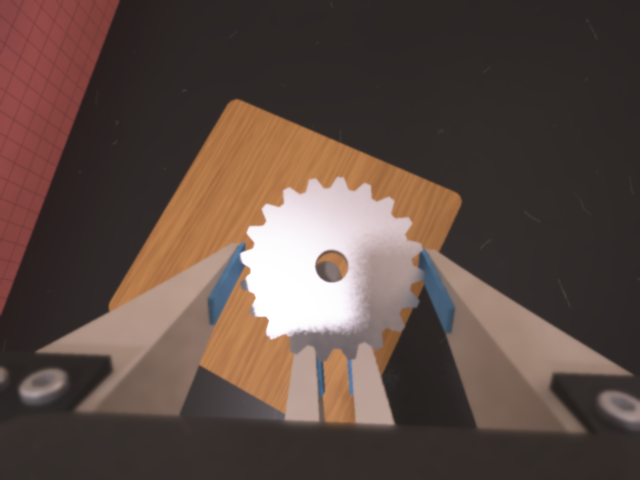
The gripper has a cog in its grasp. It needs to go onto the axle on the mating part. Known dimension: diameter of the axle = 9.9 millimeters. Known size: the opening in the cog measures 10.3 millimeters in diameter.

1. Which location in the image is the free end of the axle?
(325, 274)

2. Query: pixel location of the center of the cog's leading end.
(331, 268)

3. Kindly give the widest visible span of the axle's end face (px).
23

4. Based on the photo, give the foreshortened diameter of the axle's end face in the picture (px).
23

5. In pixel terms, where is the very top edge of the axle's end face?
(325, 263)

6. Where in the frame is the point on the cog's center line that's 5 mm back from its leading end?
(331, 267)

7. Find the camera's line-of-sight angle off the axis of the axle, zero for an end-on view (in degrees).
10

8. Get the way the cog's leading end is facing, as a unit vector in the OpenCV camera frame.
[0.02, 0.16, 0.99]

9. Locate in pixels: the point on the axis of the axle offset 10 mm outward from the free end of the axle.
(323, 269)

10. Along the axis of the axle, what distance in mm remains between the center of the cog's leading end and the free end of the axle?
Can't tell exactly from nearly end-on: roughly 3 to 19 mm. A look from the side would settle it.

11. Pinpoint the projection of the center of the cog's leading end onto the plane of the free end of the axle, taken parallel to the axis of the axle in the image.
(333, 273)

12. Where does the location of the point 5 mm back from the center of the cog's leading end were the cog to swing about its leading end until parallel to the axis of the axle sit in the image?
(330, 266)

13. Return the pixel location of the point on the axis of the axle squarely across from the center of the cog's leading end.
(323, 270)

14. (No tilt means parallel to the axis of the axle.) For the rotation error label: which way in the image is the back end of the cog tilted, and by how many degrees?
Right, 4°

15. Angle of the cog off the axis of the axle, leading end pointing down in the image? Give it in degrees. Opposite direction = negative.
-4

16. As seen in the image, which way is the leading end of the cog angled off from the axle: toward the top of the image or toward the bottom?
top

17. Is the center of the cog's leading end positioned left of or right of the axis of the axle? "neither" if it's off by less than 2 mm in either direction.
right

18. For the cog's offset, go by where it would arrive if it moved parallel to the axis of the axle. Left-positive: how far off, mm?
-3 mm
